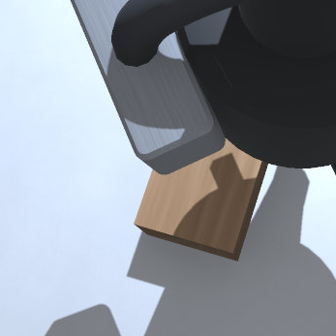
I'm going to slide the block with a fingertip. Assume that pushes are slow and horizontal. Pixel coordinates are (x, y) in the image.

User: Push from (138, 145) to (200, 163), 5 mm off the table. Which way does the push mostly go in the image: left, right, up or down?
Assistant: right

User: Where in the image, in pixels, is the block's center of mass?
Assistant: (206, 188)

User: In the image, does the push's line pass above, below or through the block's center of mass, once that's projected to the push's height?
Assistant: Above it

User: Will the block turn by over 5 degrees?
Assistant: Yes.
